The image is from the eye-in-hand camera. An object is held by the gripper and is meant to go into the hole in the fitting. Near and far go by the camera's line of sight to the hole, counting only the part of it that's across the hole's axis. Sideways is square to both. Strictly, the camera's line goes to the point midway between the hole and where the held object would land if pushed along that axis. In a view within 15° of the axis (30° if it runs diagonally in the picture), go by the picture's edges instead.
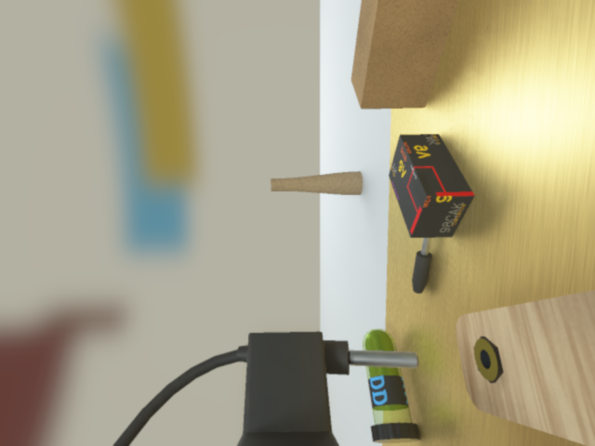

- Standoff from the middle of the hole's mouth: 16 mm
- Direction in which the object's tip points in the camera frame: [0.97, -0.06, -0.24]
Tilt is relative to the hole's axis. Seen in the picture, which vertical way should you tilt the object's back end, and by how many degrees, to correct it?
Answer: Down, 3°
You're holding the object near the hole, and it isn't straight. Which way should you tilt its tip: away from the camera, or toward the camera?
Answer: away
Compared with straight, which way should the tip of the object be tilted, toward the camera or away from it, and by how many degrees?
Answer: Away from the camera, 13°
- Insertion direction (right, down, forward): [1.00, -0.02, -0.01]
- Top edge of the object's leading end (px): [417, 354]
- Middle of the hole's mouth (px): [485, 359]
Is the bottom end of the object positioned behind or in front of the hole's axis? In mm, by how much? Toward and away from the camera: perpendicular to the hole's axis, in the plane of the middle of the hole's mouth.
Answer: 2 mm behind
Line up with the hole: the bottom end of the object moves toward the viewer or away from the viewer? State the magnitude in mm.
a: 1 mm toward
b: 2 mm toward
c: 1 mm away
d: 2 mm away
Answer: b
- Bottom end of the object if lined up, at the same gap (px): [421, 360]
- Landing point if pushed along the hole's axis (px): [480, 359]
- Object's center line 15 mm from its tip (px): [359, 358]
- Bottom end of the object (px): [418, 360]
